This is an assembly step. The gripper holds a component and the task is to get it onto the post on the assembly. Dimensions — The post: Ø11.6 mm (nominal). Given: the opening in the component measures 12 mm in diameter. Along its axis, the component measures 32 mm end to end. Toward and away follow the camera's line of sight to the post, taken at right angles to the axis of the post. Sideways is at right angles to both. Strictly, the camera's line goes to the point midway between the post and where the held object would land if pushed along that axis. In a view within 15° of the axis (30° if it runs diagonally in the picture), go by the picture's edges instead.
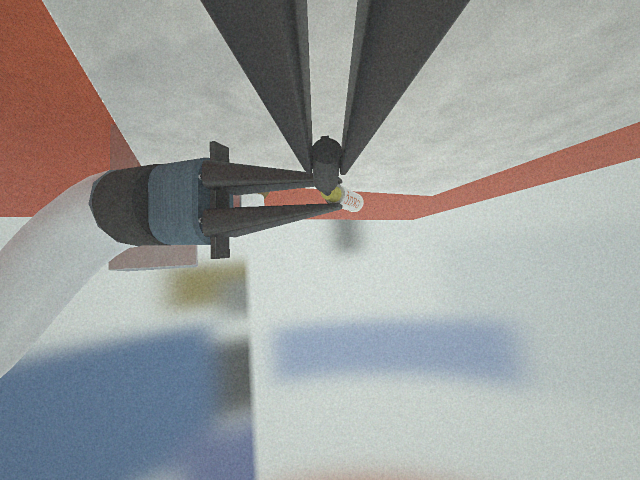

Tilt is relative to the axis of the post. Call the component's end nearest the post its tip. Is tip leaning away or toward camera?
away
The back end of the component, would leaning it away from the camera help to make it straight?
Yes
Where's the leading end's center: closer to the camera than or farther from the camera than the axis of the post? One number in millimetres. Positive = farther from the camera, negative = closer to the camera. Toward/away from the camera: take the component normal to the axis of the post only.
-2.7
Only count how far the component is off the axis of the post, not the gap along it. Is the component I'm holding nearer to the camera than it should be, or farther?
It's nearer than it should be.
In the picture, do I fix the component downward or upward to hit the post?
Fix it downward in the picture.
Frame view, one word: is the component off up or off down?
up
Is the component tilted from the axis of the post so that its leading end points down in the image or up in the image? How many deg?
25° down
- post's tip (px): (322, 189)
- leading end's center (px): (325, 181)
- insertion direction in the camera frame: [0.42, -0.01, 0.91]
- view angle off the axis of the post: 27°
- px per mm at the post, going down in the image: 1.6
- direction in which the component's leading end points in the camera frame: [0.00, 0.26, 0.97]
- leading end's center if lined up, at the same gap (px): (318, 187)
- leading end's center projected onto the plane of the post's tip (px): (329, 183)
